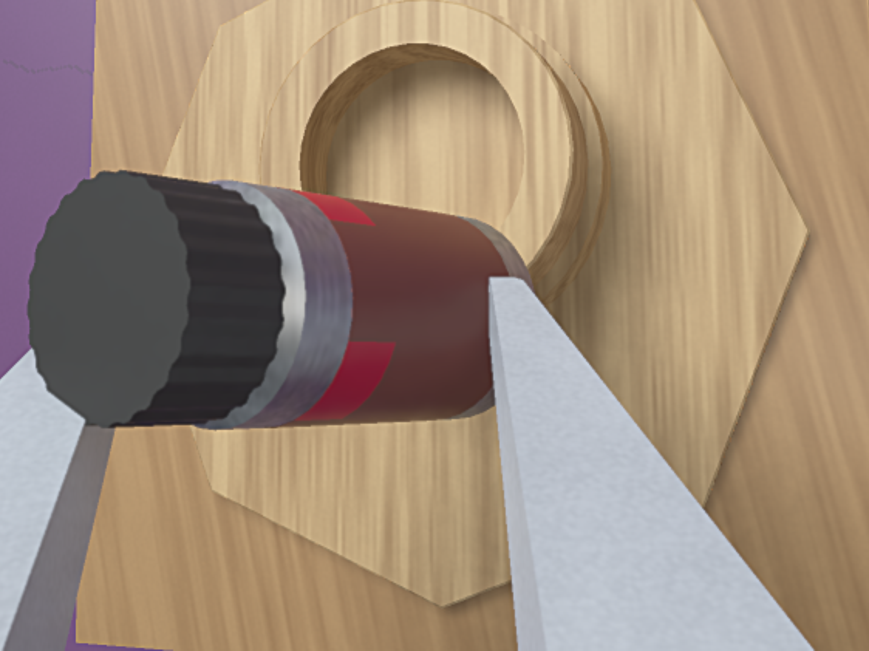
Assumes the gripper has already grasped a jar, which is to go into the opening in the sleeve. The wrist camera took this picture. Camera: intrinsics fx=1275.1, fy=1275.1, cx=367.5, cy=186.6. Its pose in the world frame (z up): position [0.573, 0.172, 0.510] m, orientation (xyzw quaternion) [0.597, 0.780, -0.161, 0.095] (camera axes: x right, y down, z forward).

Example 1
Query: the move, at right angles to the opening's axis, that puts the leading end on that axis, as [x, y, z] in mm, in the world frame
[-18.8, -16.6, 0.0]
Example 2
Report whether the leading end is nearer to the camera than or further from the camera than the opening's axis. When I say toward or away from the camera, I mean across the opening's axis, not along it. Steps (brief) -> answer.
Leading end at x=460, y=317, opening at x=408, y=158
Gap along the axis ≈ 11.2 mm
Pushed straight in, it lands at x=483, y=320
Its miss has a component of 124.8 px nearer to the camera
Scale that way ≈ 6.96 px/mm
Offset = 124.8 / 6.96 = 17.9 mm
Final answer: nearer
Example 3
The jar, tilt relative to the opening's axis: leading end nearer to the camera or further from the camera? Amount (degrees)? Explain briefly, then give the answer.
If it were straight, the jar would be seen about 16° from end-on
It's seen about 36° from end-on
Its tail end leans 36 - 16 = 20° further from the camera, so its leading end points nearer to the camera
Final answer: nearer, 20°
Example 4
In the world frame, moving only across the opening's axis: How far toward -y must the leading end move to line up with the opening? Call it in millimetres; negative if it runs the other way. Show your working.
Move toward the bottom of the picture ≈ -17.5 mm, along [1.00, -0.07, 0.00]
Move further from the camera ≈ 17.9 mm, along [-0.07, -1.00, 0.00]
y: -17.5 × -0.07 + 17.9 × -1.0 = -16.7 mm
Final answer: 16.7
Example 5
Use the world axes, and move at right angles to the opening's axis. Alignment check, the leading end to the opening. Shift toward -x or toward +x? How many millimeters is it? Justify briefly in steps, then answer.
Move toward the bottom of the picture ≈ -17.5 mm, along [1.00, -0.07, 0.00]
Move further from the camera ≈ 17.9 mm, along [-0.07, -1.00, 0.00]
x: -17.5 × 1.0 + 17.9 × -0.07 = -18.8 mm
Final answer: -x, 18.8 mm
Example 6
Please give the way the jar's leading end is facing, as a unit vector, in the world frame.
[-0.10, 0.33, -0.94]
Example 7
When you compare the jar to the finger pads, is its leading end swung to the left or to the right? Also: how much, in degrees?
right, 40°
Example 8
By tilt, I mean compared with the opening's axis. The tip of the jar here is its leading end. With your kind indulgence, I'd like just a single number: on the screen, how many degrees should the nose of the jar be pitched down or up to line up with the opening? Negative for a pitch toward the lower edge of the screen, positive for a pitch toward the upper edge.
-7°
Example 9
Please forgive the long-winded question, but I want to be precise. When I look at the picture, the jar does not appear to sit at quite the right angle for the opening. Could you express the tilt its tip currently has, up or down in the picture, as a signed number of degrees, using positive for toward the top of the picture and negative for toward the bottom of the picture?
+7°
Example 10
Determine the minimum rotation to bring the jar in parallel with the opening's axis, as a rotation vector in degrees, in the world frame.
[-19, -6, 0]
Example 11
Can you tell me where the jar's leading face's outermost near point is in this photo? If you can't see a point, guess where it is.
x=526, y=347
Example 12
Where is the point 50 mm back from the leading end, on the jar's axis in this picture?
x=155, y=300
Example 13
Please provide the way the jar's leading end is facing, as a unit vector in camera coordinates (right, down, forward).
[0.65, 0.11, 0.76]
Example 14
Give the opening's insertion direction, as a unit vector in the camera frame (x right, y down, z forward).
[0.34, 0.14, 0.93]
